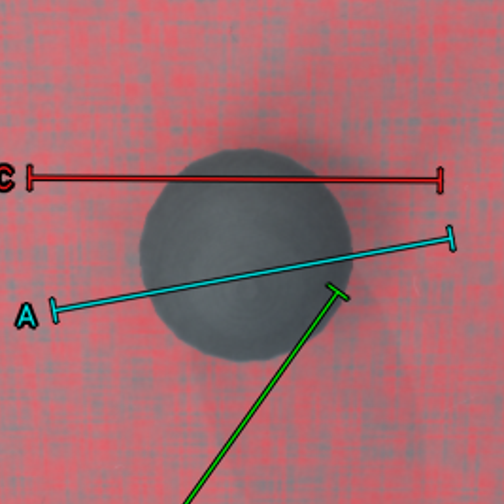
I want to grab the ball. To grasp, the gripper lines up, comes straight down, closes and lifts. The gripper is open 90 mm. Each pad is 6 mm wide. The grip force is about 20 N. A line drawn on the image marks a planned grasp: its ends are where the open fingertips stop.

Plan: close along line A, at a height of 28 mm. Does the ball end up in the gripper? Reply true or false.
true
